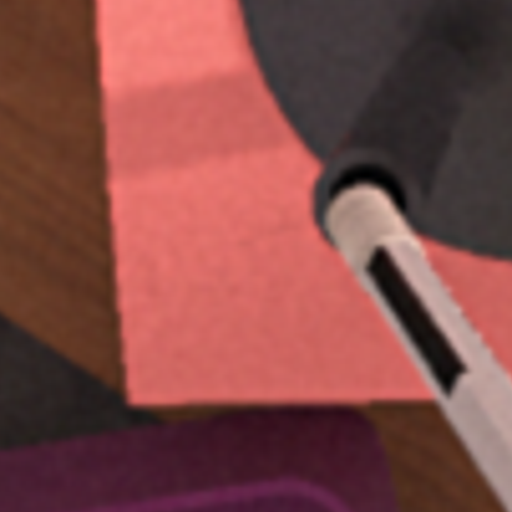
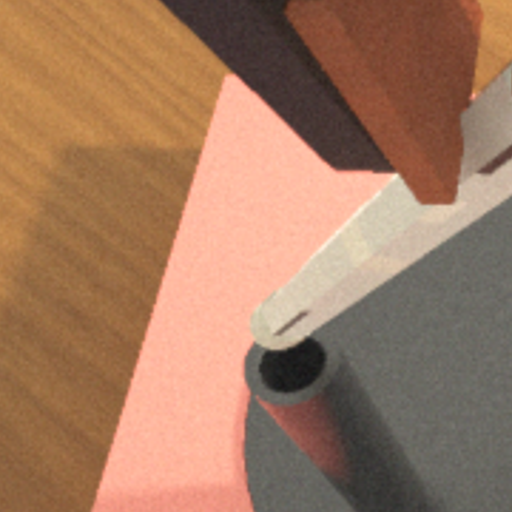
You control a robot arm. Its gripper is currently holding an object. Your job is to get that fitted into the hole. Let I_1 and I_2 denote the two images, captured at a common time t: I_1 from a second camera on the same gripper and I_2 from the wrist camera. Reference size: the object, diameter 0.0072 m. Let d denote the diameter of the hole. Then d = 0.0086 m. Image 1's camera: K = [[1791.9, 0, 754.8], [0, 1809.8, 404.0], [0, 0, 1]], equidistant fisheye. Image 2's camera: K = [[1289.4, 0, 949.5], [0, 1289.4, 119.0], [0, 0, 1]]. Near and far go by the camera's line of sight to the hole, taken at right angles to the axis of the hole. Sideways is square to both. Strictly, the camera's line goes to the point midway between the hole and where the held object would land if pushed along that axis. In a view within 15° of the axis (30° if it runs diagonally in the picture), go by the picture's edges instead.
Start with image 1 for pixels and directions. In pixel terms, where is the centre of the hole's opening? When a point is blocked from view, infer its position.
[366, 203]

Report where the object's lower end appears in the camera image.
[356, 214]

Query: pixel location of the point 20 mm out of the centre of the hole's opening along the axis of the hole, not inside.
[342, 251]

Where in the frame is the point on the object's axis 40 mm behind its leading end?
[483, 403]

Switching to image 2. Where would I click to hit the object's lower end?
[277, 324]

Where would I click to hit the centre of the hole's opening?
[291, 362]

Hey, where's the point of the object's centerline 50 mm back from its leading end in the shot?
[340, 271]

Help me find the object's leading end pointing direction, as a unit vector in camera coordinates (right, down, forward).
[-0.55, 0.24, 0.80]

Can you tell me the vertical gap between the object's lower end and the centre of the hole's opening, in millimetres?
11 mm

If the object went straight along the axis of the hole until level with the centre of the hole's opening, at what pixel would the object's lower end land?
[297, 351]

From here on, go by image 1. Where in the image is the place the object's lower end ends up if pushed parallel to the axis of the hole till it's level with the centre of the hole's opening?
[369, 189]

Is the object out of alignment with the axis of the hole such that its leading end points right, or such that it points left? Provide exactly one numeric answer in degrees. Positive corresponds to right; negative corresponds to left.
-25.6

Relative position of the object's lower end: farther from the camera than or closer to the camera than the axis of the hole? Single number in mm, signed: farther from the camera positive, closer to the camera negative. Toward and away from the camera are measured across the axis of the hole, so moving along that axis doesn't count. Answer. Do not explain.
-2

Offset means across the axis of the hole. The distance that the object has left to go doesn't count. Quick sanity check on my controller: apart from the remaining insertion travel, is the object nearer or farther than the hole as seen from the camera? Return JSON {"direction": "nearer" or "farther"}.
{"direction": "nearer"}

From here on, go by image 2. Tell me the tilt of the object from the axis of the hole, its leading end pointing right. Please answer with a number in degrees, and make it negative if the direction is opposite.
-22.7

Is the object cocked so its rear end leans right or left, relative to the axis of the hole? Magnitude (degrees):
Right, 22.7°
